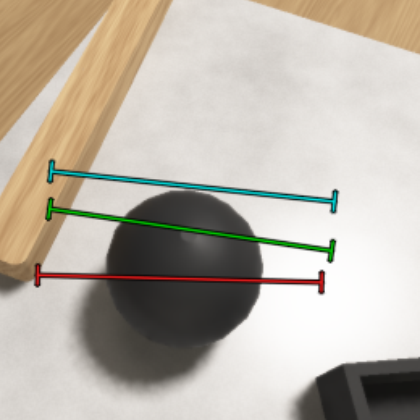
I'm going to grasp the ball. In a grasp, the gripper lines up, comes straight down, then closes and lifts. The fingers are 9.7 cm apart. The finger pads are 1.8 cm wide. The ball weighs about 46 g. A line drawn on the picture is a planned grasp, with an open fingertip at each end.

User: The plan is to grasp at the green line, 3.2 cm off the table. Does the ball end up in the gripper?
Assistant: Yes.
